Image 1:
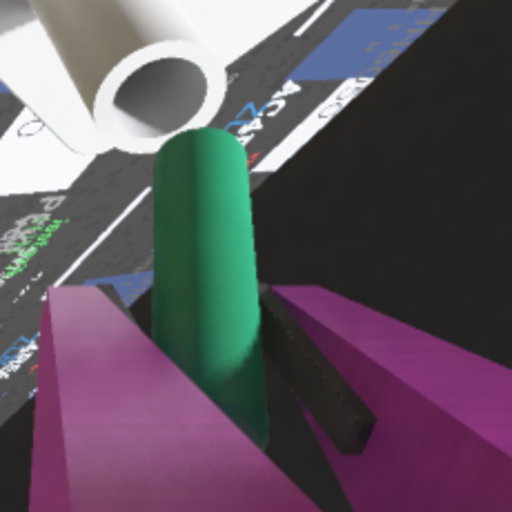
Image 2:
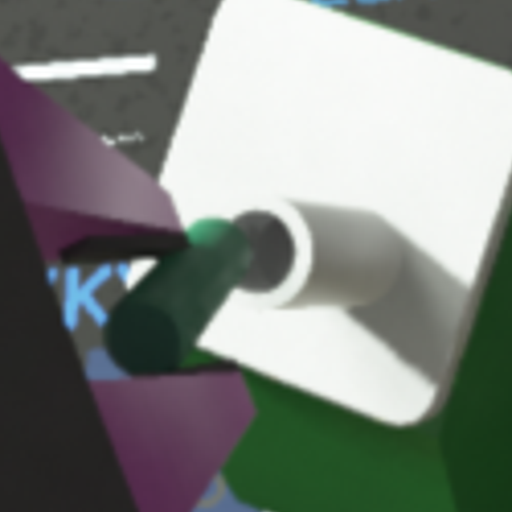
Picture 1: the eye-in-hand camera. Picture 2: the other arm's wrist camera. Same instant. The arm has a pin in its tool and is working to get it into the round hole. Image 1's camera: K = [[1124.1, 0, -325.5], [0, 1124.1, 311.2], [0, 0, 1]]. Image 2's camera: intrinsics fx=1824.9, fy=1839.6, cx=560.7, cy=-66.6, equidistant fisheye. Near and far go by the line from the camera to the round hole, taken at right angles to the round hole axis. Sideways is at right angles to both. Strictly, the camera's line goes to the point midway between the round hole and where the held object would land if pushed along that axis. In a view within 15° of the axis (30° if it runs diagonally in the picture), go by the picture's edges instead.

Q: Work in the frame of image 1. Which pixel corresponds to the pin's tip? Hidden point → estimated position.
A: [199, 157]
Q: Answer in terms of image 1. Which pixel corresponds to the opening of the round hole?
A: [159, 98]
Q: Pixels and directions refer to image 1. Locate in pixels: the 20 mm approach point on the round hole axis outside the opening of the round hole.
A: [209, 175]
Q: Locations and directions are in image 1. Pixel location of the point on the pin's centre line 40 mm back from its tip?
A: [207, 374]
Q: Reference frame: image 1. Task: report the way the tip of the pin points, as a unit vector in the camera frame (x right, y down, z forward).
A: [0.29, -0.69, 0.67]
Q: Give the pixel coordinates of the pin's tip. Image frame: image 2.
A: [215, 251]
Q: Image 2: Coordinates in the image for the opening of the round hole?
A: [256, 251]
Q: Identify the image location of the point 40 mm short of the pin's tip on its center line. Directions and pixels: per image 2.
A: [160, 319]
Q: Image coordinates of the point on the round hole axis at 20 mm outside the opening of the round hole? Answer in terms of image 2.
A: [208, 249]
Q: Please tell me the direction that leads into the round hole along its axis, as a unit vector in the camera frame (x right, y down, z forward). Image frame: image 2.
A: [0.20, 0.18, 0.96]
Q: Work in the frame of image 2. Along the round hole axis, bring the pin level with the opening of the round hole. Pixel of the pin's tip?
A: [254, 253]
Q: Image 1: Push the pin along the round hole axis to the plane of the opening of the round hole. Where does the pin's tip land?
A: [159, 96]
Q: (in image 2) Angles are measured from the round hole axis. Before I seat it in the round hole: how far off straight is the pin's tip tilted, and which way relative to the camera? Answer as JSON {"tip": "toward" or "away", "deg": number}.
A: {"tip": "away", "deg": 12.1}
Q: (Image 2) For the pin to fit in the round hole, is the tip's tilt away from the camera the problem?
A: Yes
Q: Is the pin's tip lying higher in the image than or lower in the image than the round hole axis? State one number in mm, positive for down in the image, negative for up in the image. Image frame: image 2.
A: 0.3
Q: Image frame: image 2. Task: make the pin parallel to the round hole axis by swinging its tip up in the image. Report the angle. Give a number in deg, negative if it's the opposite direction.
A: -13.0
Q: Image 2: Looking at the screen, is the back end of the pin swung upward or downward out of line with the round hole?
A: downward
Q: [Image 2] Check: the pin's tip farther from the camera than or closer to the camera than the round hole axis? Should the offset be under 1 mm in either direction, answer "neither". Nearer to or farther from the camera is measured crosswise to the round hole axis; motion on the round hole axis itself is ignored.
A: neither
